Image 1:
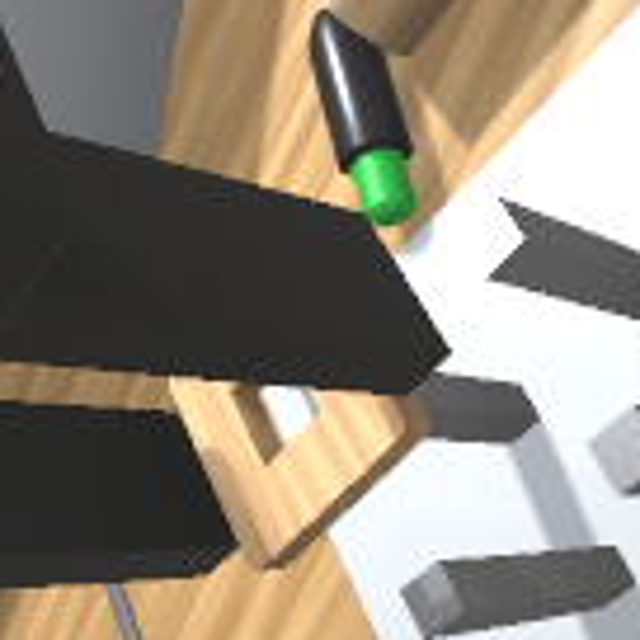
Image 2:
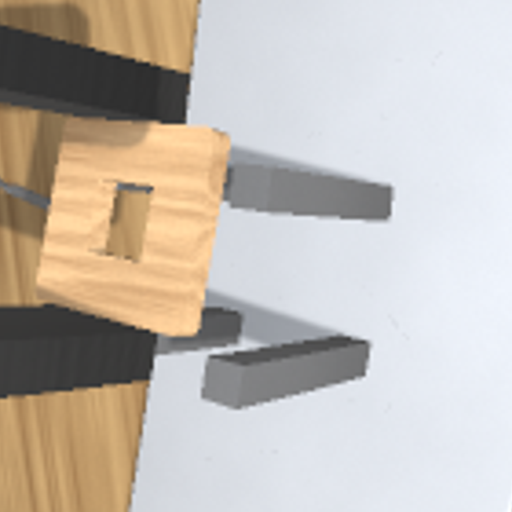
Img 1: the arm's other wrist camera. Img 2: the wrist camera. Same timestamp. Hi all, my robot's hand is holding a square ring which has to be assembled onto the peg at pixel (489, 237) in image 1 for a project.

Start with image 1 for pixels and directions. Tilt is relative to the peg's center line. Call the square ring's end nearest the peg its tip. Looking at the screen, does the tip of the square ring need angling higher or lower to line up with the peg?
Lower
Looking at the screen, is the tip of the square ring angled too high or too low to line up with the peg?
Too high
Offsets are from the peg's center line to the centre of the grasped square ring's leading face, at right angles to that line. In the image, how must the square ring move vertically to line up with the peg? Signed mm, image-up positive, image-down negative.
+26.0 mm
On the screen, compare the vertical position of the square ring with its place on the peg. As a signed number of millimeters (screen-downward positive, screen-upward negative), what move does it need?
-26.0 mm
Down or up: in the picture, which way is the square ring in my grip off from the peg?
down
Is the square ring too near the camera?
No
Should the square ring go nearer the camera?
Yes
